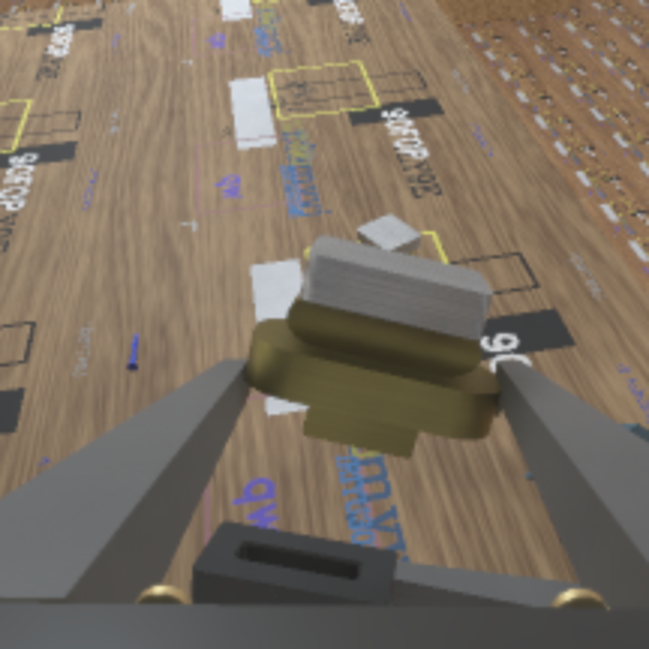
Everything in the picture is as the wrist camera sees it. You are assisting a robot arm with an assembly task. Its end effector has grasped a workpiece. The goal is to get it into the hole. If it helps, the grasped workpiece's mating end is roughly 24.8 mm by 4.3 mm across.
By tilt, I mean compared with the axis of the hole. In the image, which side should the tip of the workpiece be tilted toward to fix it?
Right
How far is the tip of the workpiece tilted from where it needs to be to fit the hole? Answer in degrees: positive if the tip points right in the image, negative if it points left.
-7°
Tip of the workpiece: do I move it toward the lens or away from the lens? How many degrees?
Away from the lens, 3°
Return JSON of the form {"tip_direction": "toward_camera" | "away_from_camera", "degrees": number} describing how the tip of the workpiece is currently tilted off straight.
{"tip_direction": "toward_camera", "degrees": 3}
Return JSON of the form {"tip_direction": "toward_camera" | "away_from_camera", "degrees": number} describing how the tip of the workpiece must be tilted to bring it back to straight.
{"tip_direction": "away_from_camera", "degrees": 3}
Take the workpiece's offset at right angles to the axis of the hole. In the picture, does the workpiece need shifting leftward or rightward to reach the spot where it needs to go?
It needs shifting leftward.
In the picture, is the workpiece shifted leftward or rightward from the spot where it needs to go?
It's shifted rightward.
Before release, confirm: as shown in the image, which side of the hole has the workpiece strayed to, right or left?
Right
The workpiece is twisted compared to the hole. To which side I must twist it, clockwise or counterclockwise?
Clockwise
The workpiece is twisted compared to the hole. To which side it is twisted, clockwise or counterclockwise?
Counterclockwise
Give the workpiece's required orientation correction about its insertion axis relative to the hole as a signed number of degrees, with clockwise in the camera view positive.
7°
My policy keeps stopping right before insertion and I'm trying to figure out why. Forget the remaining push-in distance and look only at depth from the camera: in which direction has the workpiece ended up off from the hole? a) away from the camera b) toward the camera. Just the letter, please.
a
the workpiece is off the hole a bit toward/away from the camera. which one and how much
away, 8 mm
